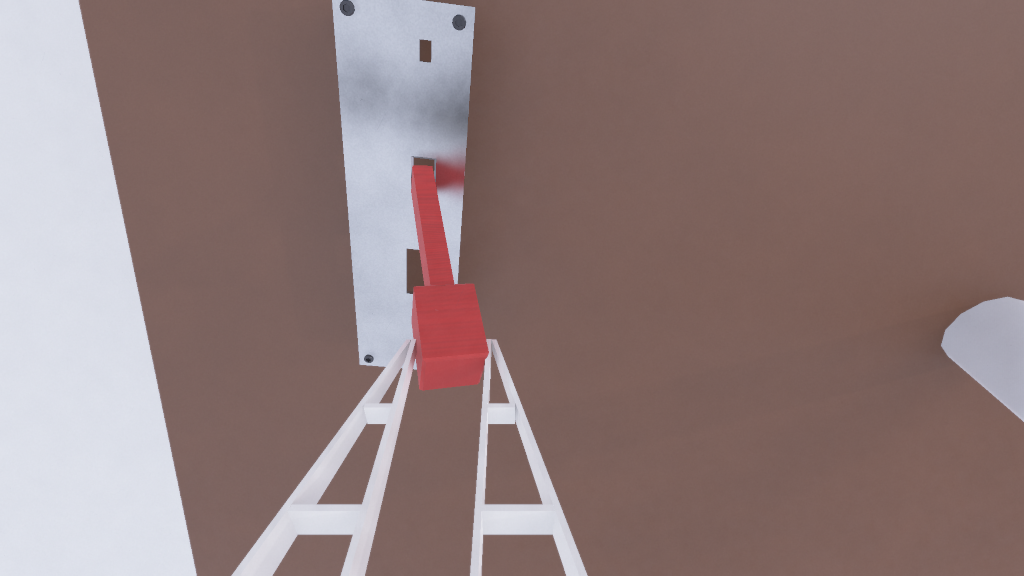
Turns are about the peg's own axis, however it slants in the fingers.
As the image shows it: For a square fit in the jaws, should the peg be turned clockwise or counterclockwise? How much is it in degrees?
Counterclockwise, 11°

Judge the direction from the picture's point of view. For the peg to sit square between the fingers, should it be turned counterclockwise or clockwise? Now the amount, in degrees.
Counterclockwise, 11°

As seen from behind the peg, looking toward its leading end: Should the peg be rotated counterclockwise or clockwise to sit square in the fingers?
Counterclockwise

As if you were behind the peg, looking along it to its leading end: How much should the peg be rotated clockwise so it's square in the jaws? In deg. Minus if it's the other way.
-11
